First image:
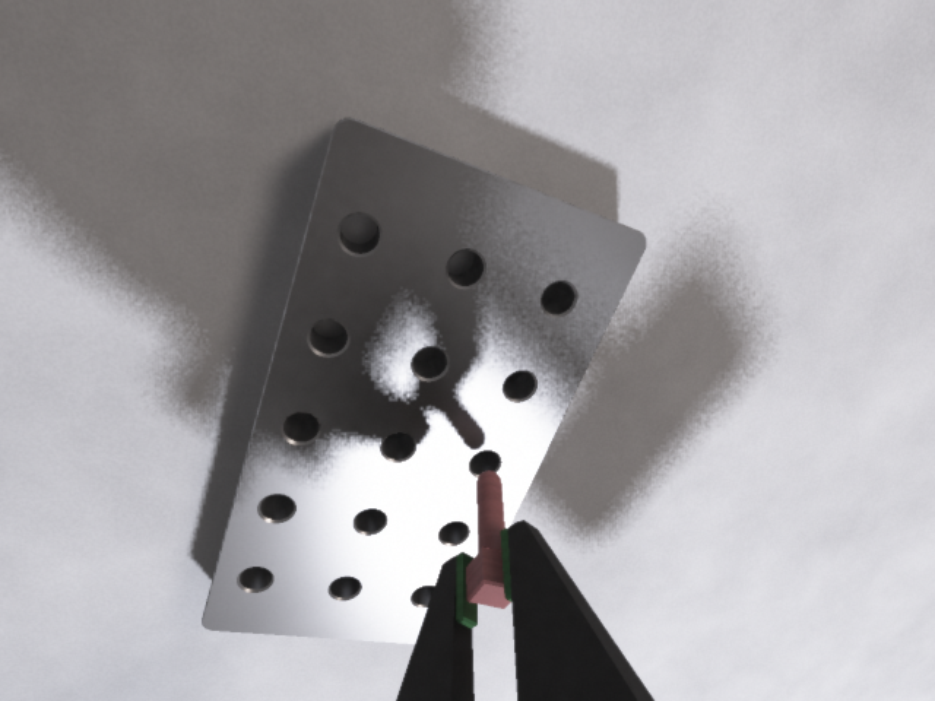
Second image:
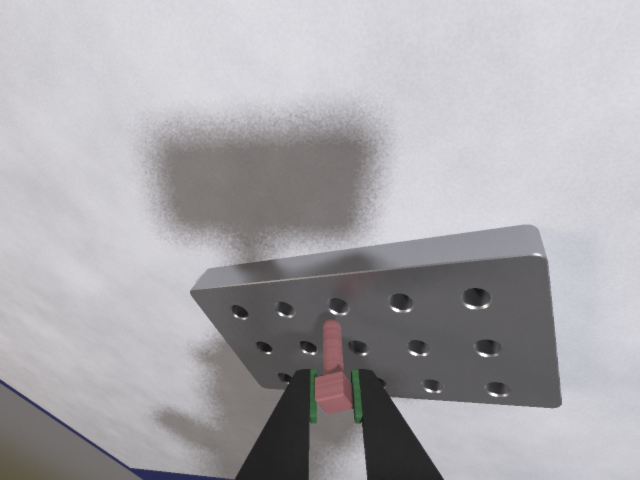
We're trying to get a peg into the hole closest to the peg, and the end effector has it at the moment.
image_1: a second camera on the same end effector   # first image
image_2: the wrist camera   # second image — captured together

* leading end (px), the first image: (488, 473)
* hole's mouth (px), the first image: (485, 464)
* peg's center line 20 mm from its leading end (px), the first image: (492, 547)
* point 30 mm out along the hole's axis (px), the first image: (520, 552)
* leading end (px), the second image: (331, 321)
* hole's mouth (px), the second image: (337, 306)
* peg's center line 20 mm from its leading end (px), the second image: (333, 371)
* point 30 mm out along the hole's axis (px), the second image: (312, 379)
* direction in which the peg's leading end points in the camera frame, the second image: [0.00, -0.60, 0.80]
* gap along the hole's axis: 0.0058 m
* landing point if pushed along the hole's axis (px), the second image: (335, 309)
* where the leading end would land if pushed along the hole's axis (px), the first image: (483, 459)

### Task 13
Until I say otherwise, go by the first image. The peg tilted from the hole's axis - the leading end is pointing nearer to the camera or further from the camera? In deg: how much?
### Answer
9° nearer

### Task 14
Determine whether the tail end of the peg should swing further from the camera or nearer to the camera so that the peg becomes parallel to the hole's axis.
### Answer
nearer

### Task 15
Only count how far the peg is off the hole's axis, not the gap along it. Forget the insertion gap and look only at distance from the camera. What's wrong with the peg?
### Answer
Too close to the camera.

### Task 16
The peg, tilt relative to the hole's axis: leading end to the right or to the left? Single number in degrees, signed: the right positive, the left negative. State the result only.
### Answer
15

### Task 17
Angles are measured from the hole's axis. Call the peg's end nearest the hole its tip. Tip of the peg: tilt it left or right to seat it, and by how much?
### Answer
Left by 15°

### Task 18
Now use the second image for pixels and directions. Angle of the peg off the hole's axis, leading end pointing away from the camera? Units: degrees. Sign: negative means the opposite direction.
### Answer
4
